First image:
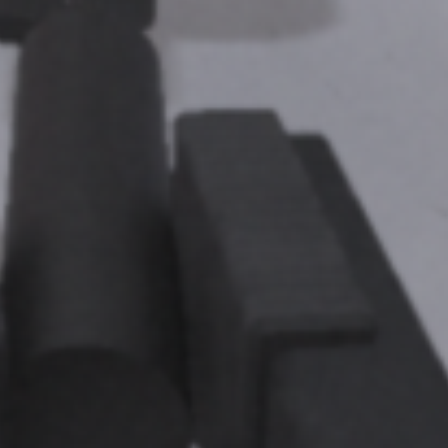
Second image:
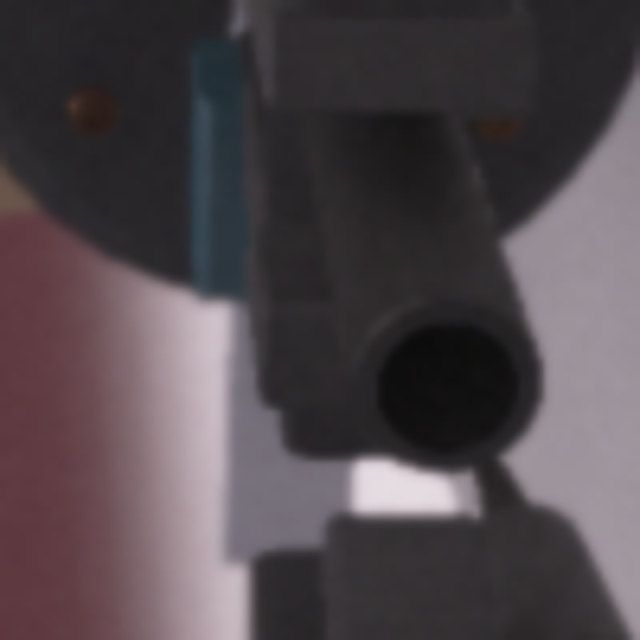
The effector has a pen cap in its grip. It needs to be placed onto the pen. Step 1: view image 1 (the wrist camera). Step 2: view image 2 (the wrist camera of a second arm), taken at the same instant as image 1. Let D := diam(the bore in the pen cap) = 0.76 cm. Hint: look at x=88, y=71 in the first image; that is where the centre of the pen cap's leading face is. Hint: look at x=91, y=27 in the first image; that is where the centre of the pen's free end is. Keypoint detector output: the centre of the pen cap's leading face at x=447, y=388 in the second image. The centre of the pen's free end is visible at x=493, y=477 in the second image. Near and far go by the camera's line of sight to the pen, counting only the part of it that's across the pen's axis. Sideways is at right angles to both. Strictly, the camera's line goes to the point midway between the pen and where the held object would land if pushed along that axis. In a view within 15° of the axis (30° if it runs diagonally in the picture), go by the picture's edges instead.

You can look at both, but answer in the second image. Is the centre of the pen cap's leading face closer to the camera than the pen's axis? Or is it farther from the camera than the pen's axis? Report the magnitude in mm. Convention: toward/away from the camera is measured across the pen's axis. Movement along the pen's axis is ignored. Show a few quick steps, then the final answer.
The second image: leading end at x=447, y=388, pen at x=493, y=477
The first image: leading end at x=88, y=71, pen at x=91, y=27
Let g be the gap along the axis, d the offset away from the second image's camera, and s the offset to the right in the second image
s ≈ -0.6 mm
In the second image it looks 4.9 mm out along the axis: 0.4 g - 0.92 d - 0.01 s = 4.9
In the first image it looks 2.8 mm out along the axis: 0.52 g + 0.52 d + 0.67 s = 2.8
Solving: g = 8.0 mm, d = -1.8 mm
Answer: Closer, 1.8 mm

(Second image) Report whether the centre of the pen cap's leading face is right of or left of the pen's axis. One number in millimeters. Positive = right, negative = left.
-0.6

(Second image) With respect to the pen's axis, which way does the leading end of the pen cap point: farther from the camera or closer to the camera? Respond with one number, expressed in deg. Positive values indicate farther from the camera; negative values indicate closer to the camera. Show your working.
Leading end at x=447, y=388
30 mm back along its center line: x=388, y=155
If it were straight, that would be at x=388, y=224
The difference has a component of 66.0 px closer to the camera
At about 15.03 px/mm, that's 66.0 / 15.03 = 4.4 mm
Its tail end leans asin(4.4 / 30) = 8° that way, so its leading end points farther from the camera
Answer: +8

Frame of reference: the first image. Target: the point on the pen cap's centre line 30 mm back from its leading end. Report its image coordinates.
x=90, y=379

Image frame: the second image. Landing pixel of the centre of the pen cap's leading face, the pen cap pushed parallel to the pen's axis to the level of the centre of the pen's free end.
x=468, y=446

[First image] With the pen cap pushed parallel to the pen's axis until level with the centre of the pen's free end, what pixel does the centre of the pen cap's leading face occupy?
x=72, y=13
